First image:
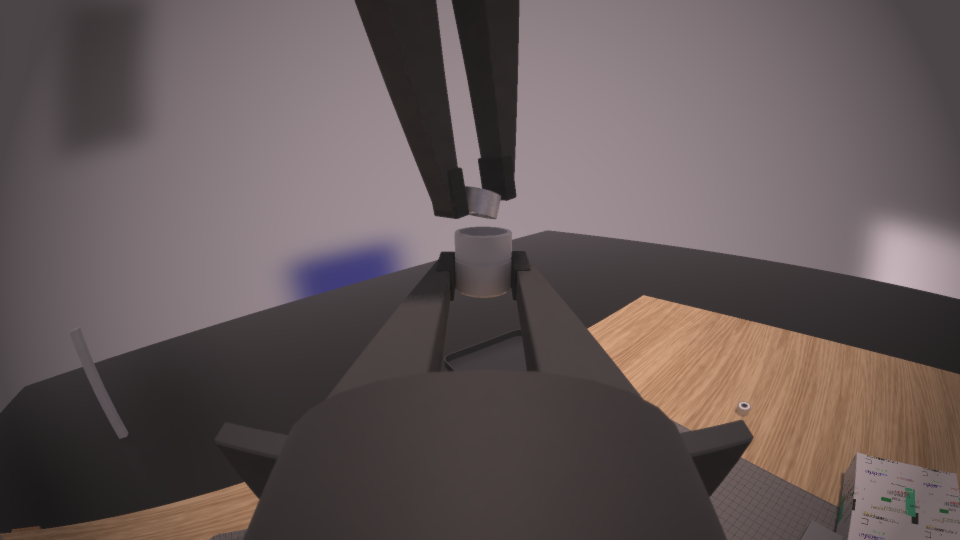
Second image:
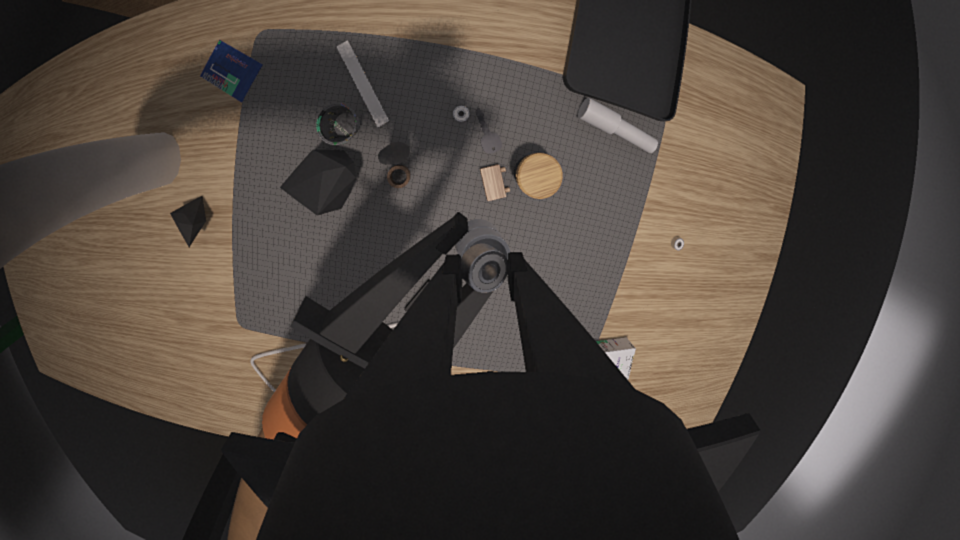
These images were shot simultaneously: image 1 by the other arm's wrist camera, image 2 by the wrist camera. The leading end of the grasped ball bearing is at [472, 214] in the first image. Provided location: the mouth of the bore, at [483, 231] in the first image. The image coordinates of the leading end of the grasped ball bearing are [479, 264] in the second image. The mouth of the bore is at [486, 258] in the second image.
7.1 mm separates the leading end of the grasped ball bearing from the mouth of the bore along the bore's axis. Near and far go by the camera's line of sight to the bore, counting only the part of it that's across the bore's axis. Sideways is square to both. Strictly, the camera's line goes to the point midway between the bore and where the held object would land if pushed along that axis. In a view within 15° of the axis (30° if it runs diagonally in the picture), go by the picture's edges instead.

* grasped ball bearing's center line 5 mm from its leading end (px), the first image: [475, 201]
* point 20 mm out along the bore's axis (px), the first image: [483, 179]
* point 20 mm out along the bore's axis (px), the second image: [496, 278]
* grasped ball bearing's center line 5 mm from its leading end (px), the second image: [484, 268]
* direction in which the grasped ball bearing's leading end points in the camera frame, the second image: [-0.47, -0.36, 0.80]
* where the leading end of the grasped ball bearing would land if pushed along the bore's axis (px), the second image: [476, 257]
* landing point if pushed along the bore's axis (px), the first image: [472, 232]
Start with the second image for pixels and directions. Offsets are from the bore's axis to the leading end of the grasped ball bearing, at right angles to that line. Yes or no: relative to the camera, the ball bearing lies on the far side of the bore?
No
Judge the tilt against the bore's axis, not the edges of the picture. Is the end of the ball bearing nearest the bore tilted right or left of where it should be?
left
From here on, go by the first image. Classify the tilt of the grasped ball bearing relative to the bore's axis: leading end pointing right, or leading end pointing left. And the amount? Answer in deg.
11.8° left
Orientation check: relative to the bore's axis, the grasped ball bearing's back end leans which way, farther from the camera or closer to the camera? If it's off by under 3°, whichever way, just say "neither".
farther
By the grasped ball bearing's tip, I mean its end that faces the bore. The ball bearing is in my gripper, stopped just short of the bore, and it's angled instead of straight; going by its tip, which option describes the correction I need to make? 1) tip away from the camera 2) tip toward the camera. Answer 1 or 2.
1
